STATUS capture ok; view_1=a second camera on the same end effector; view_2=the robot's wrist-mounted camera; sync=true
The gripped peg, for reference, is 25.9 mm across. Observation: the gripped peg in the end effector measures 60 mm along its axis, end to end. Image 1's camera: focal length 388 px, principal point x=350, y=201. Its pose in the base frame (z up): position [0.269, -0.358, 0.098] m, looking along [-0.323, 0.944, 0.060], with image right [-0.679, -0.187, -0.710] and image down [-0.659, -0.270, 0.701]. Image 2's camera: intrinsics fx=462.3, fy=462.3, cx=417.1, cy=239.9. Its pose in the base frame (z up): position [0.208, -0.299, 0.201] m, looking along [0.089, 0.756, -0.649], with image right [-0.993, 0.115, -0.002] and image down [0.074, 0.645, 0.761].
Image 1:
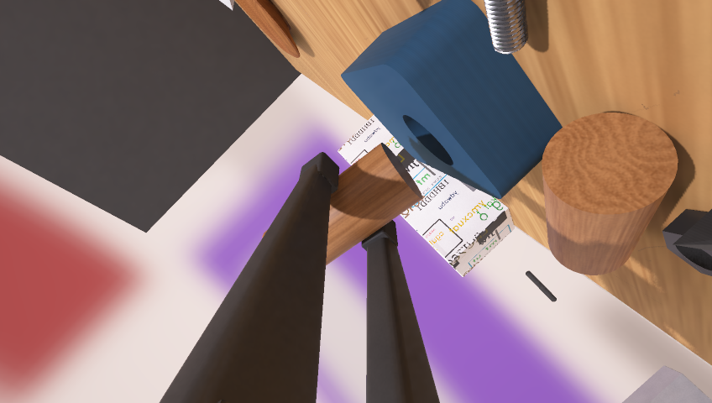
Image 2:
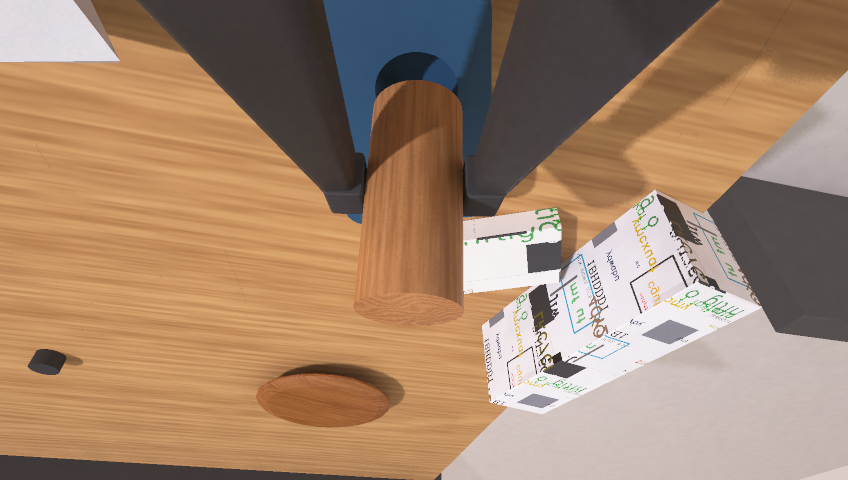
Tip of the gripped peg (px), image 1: x=402, y=170
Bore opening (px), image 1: x=427, y=140
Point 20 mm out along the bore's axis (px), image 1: x=389, y=178
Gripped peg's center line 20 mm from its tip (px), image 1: x=360, y=201
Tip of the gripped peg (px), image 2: x=417, y=113
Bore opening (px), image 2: x=416, y=91
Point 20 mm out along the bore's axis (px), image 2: x=416, y=130
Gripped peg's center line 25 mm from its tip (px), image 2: x=414, y=185
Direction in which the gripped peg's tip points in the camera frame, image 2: [0.04, -0.90, 0.43]
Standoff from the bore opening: 14.7 mm
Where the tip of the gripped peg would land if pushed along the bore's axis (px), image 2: x=417, y=85
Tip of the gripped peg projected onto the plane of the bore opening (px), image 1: x=430, y=142

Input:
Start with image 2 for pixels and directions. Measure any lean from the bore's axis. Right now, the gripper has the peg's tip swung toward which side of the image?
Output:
Right

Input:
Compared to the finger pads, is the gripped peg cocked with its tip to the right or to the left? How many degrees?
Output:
2 deg right

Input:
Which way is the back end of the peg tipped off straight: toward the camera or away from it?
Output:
The back end is tipped away from the camera.

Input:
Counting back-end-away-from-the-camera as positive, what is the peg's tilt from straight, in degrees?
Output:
15 degrees

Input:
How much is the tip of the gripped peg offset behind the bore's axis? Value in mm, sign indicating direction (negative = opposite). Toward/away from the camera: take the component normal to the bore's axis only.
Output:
-2.1

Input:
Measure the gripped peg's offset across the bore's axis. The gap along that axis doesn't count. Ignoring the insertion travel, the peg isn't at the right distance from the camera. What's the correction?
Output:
Move it farther from the camera.
